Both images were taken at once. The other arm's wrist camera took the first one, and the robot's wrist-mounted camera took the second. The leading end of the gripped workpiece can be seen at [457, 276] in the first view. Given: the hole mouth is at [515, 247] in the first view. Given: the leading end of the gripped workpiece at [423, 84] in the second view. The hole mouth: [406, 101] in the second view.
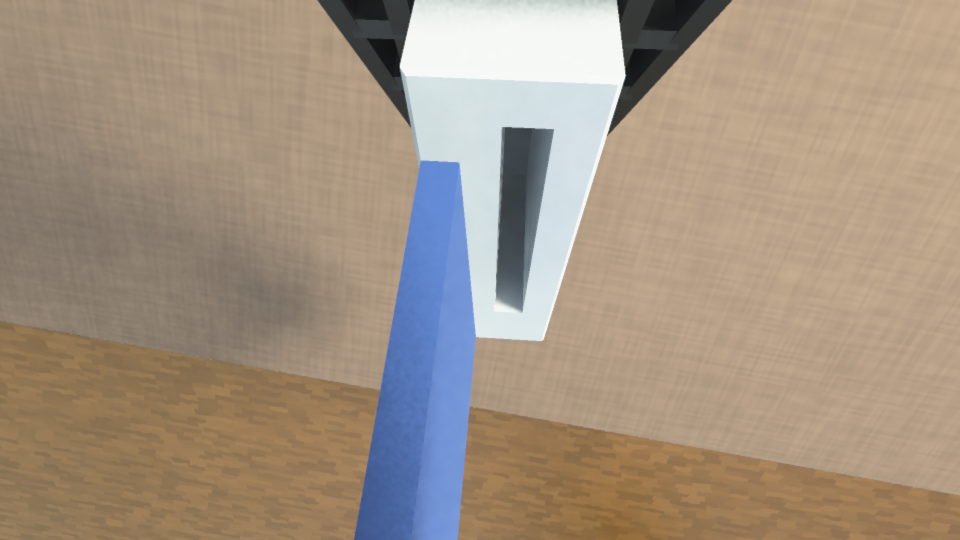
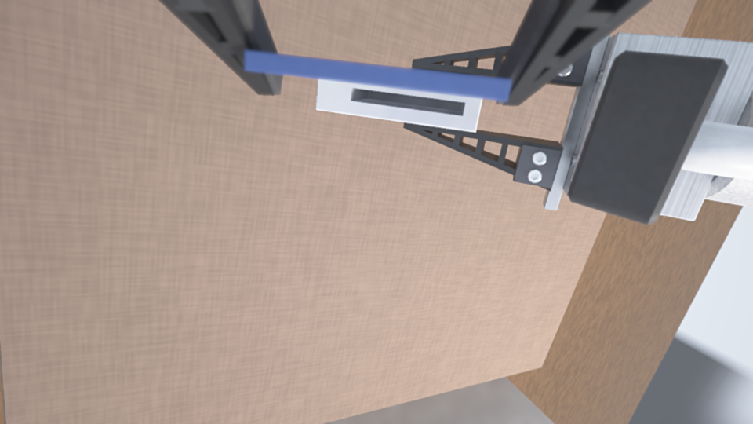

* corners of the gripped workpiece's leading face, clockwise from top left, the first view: [420, 158], [459, 160], [476, 334], [456, 333]
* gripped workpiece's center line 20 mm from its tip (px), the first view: [440, 430]
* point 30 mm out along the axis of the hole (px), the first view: [507, 449]
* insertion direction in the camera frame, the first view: [0.07, -0.88, 0.48]
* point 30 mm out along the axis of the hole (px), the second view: [397, 105]
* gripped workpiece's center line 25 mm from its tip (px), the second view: [415, 83]
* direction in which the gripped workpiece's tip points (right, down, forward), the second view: [0.22, -0.31, 0.93]
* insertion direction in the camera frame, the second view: [0.18, -0.33, 0.93]
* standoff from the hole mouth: 9.2 mm
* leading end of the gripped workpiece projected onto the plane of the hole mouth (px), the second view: [424, 84]
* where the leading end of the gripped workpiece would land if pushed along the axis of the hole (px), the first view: [463, 220]

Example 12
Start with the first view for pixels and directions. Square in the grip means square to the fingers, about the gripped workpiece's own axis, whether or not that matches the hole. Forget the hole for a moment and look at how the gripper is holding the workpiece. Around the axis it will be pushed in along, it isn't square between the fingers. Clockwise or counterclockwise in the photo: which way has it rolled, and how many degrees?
clockwise, 4 degrees

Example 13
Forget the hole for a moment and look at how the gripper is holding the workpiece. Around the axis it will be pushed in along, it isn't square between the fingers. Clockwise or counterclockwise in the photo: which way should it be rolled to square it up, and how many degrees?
counterclockwise, 4 degrees

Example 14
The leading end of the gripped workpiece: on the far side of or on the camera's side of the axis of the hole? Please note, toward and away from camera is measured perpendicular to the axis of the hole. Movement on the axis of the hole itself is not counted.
camera's side

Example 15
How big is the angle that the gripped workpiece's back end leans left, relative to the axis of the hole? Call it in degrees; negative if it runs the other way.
+1

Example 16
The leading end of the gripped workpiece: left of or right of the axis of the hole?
left

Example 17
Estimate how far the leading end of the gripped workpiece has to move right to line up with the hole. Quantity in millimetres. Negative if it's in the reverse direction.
+8.1

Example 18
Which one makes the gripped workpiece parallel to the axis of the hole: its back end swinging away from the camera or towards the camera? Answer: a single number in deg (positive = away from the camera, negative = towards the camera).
-2

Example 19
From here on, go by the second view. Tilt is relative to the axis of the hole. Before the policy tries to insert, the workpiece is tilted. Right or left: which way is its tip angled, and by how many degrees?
Right, 2 degrees

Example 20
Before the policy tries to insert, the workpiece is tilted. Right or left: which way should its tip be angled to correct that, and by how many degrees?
Left, 2 degrees

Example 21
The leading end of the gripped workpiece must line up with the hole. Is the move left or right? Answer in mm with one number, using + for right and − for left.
-7.6

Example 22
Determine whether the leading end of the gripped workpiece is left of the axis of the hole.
no
